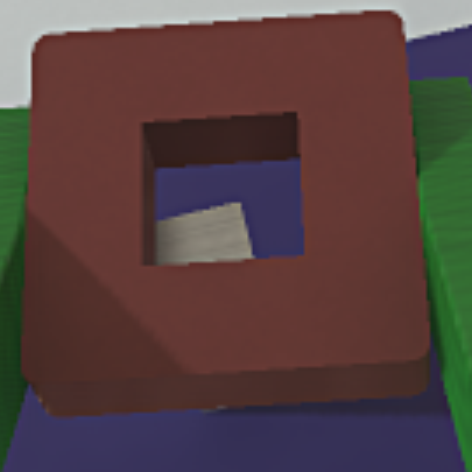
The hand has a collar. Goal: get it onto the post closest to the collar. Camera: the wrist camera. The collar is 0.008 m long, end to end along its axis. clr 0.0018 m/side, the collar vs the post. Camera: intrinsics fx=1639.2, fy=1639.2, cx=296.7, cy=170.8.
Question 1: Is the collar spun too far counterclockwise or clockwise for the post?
Clockwise
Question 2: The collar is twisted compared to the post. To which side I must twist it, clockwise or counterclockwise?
Counterclockwise
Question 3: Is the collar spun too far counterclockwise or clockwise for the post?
Clockwise
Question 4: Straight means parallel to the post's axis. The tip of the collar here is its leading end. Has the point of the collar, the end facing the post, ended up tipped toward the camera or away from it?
Toward the camera
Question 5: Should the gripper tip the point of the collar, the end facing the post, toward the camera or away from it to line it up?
Away from it
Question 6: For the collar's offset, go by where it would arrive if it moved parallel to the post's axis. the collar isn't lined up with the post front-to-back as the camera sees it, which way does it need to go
forward, toward the camera
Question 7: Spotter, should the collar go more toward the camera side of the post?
Yes
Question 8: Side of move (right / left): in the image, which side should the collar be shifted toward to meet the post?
Left
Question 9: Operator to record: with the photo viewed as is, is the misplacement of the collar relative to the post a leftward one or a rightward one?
Rightward
